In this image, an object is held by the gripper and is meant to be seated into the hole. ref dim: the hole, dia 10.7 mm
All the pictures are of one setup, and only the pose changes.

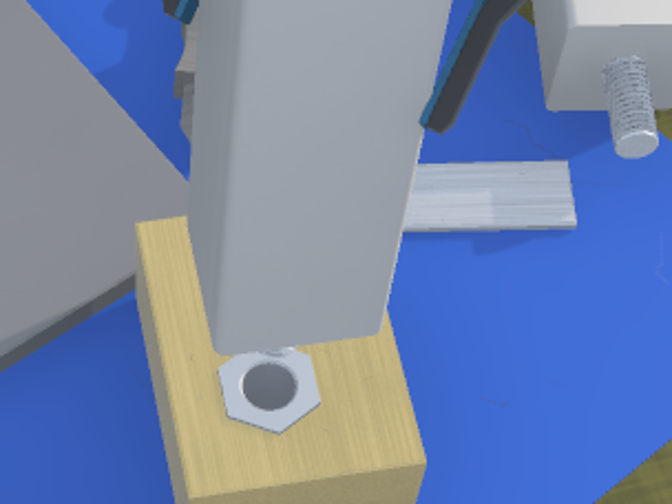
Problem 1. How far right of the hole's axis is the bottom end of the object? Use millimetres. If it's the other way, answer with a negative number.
0

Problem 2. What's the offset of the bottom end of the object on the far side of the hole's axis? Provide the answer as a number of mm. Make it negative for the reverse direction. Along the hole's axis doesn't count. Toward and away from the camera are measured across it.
0

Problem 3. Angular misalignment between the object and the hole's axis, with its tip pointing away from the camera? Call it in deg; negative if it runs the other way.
-1

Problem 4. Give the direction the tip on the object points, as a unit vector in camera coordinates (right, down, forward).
[0.01, 0.47, 0.88]

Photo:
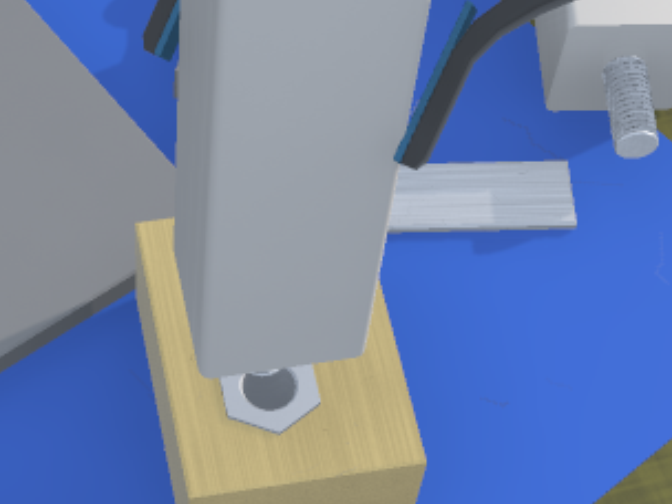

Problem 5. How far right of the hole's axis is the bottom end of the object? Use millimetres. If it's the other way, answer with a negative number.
-2

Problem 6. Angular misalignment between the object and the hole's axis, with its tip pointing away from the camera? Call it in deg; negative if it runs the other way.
0

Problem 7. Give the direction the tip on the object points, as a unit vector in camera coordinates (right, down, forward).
[0.02, 0.45, 0.89]

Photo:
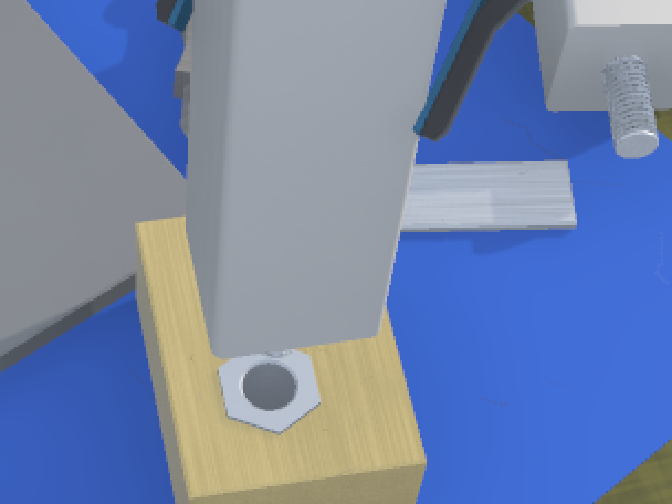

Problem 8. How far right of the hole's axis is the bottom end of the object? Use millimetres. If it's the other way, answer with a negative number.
0

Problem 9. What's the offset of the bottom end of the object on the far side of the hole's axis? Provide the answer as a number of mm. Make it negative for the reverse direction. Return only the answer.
0

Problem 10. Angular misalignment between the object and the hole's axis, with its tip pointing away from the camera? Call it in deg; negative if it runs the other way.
0

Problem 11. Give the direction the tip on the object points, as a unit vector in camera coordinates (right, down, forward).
[0.02, 0.45, 0.89]

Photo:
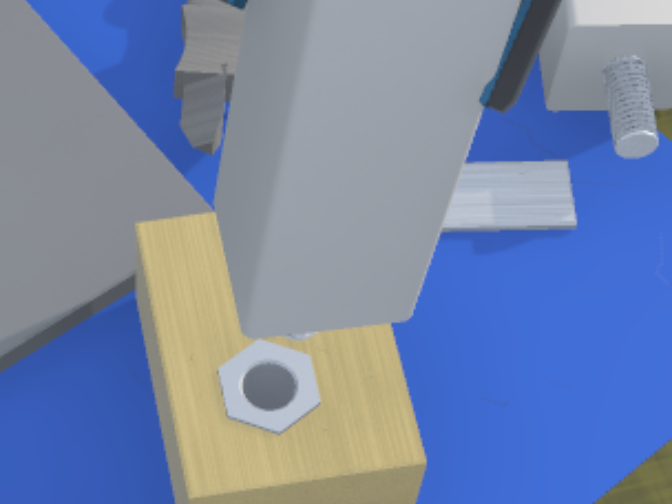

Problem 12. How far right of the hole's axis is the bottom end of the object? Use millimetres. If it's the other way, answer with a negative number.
+4

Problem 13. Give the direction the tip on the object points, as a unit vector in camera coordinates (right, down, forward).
[-0.04, 0.45, 0.89]

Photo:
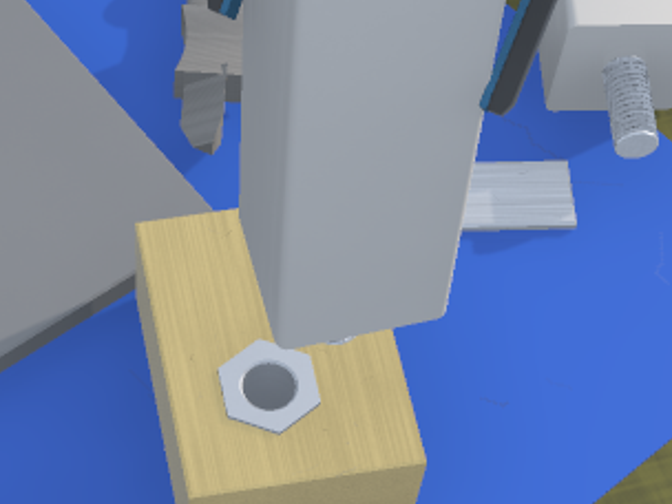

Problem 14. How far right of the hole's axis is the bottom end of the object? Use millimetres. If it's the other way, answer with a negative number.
+11

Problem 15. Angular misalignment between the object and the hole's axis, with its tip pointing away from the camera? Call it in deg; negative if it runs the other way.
+1

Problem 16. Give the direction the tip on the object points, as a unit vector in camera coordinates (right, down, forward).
[0.06, 0.45, 0.89]

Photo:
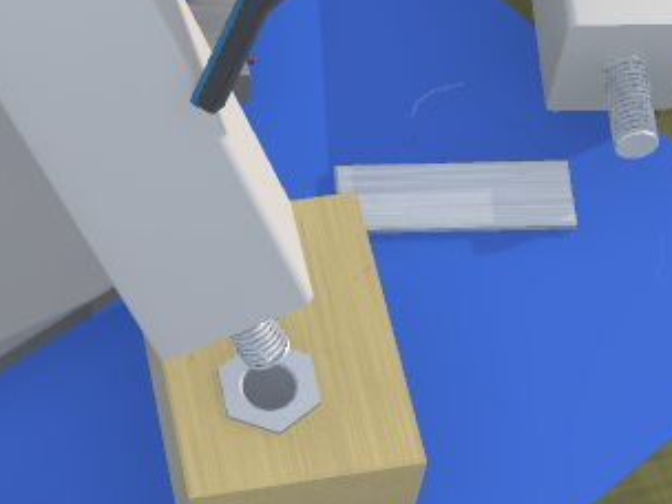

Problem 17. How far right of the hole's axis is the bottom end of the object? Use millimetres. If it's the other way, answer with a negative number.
-1

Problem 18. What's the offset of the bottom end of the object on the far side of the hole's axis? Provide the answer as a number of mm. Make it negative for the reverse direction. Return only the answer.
+2

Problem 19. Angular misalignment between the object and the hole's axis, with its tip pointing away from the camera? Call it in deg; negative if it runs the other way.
-11

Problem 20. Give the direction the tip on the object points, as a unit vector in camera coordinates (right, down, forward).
[0.42, 0.60, 0.68]

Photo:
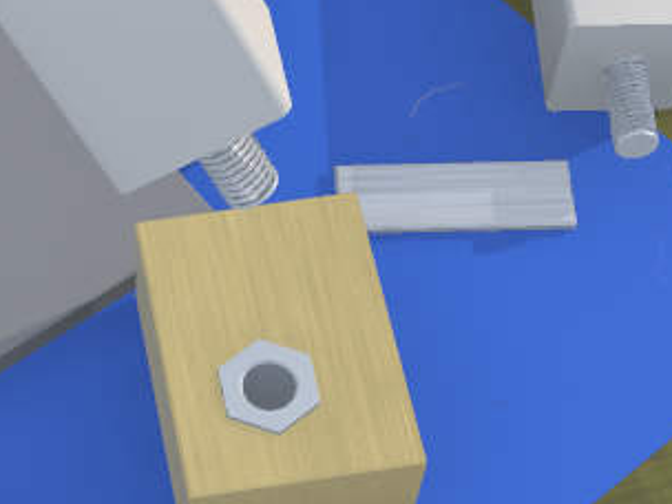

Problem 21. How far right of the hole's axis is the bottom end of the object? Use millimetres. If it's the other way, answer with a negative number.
-6

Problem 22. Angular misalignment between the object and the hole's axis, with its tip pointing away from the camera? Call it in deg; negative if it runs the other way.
-11

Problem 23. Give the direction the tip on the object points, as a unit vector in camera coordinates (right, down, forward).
[0.49, 0.58, 0.65]

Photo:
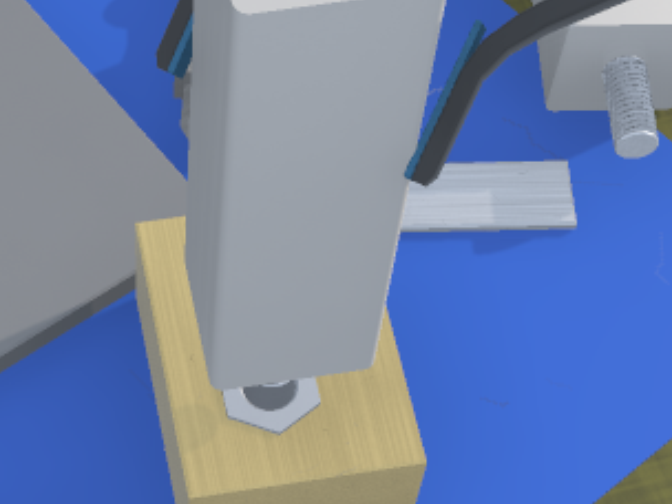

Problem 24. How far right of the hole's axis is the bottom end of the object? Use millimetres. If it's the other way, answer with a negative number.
0

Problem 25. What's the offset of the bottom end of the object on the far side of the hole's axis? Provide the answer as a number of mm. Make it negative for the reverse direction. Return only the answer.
0

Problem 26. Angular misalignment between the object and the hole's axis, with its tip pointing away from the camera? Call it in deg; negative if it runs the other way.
0

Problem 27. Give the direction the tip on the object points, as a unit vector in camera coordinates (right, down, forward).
[0.02, 0.45, 0.89]
